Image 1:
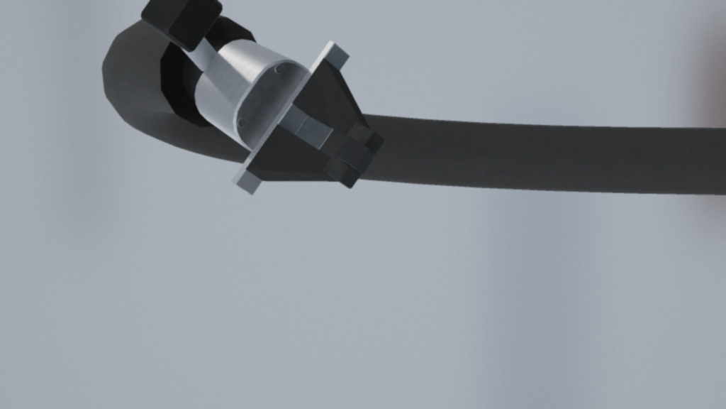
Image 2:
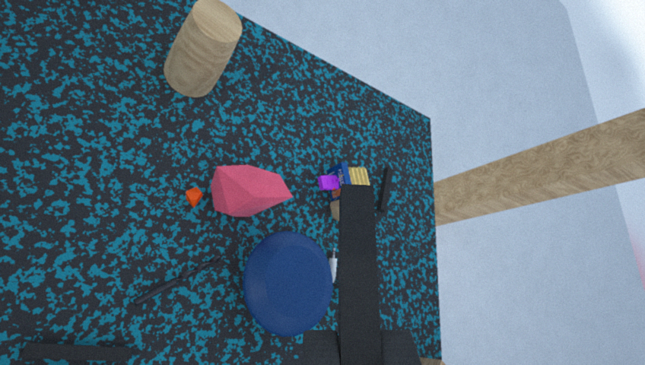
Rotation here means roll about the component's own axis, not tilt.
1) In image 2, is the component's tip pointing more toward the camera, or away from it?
away

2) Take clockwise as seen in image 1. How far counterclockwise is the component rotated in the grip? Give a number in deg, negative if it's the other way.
1
